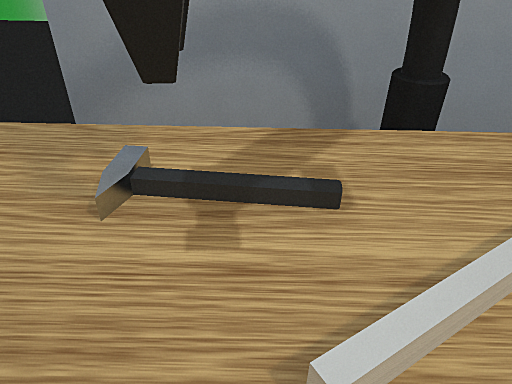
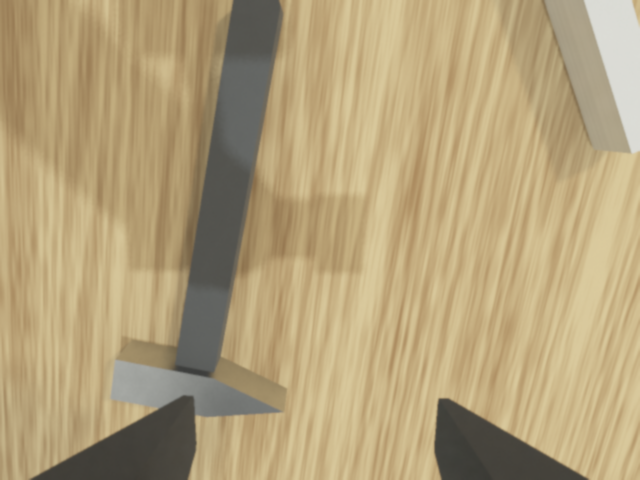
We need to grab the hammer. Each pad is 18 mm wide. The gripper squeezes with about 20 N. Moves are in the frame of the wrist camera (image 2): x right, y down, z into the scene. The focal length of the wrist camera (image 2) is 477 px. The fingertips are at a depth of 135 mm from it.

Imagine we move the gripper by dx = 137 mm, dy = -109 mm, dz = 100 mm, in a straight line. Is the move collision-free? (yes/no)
no

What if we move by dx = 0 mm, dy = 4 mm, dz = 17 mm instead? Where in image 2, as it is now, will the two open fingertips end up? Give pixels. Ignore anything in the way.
(209, 413) and (422, 415)

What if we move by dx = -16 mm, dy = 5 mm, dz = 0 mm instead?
(139, 437) and (380, 440)
